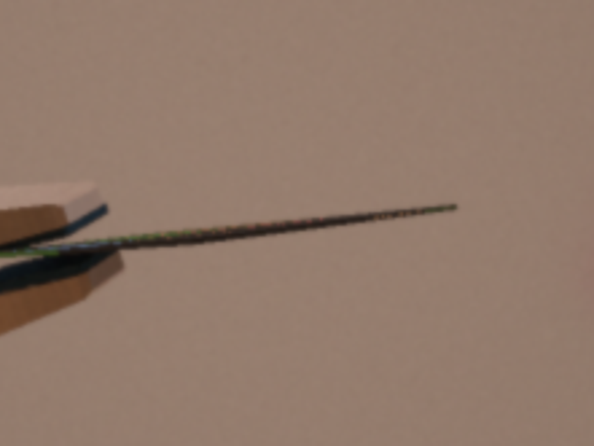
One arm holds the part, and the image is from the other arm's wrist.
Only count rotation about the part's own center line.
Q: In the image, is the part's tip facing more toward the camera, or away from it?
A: toward

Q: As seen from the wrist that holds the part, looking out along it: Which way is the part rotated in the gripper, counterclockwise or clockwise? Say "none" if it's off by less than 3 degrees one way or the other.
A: counterclockwise

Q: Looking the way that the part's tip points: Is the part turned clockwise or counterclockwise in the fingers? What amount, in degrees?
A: counterclockwise, 16 degrees
